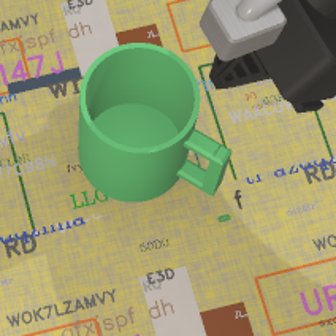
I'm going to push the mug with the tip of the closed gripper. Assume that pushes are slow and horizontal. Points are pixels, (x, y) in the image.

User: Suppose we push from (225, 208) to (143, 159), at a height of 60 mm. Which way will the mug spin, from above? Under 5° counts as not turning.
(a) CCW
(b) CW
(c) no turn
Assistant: b
